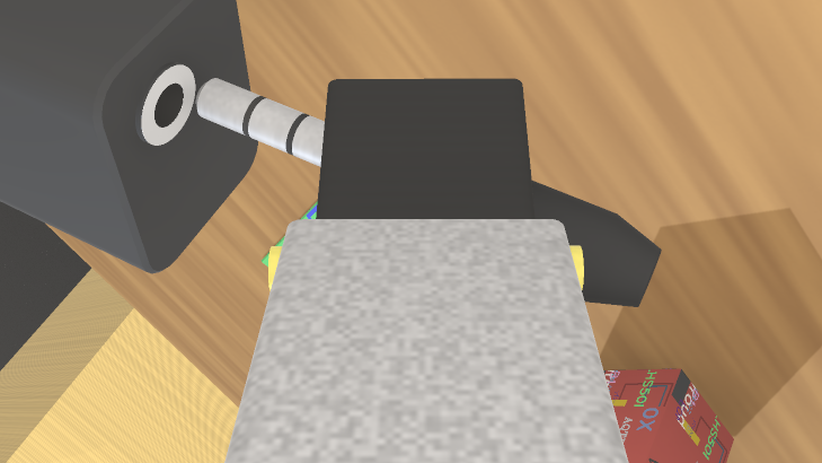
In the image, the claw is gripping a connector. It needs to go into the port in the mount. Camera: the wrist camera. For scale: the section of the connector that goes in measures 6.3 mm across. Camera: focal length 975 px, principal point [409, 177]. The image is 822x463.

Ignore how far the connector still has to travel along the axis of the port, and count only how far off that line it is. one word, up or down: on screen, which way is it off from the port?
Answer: up
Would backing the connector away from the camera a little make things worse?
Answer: Yes
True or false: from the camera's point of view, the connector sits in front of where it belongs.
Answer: False
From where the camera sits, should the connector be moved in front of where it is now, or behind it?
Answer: in front
